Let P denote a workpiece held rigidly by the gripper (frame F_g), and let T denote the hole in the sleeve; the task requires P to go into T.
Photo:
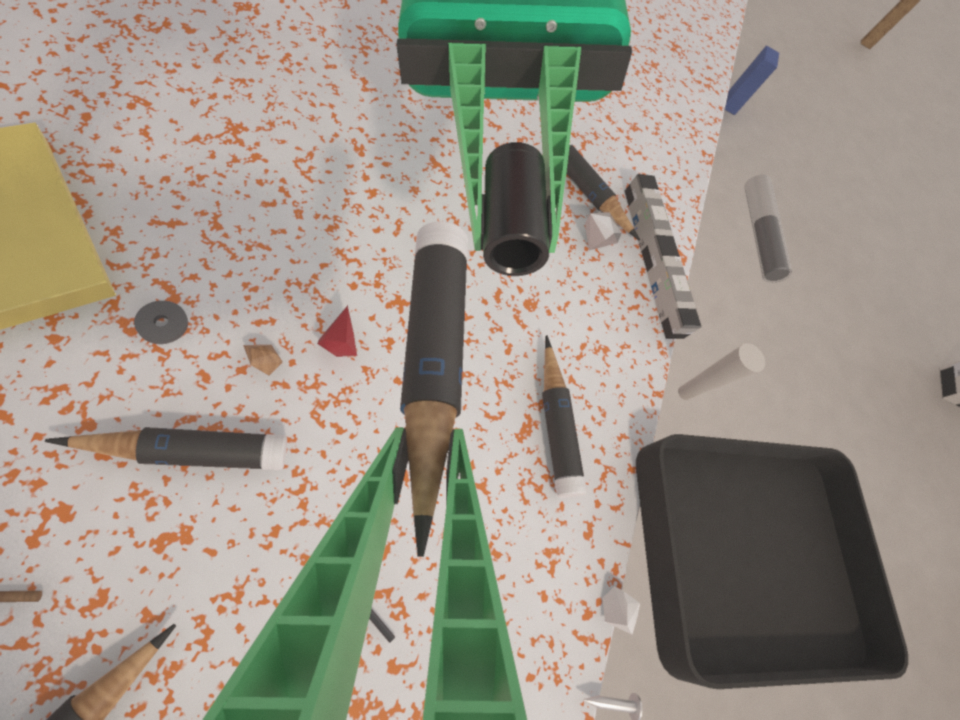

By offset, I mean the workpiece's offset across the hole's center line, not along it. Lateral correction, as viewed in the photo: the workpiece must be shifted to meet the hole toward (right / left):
Right

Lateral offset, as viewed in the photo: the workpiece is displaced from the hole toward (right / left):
Left

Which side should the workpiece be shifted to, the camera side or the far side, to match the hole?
The far side, 20 mm.

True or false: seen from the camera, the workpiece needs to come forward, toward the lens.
False

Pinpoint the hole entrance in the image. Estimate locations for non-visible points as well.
x=516, y=257

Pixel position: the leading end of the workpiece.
x=442, y=237

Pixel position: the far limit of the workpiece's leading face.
x=443, y=251

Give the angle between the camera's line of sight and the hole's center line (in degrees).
51°

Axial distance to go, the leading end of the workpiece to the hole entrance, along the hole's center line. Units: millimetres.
8 mm

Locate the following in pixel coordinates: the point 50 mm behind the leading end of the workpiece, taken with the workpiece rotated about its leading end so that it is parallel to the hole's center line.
x=433, y=362

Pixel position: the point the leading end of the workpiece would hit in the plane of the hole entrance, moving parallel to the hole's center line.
x=443, y=220
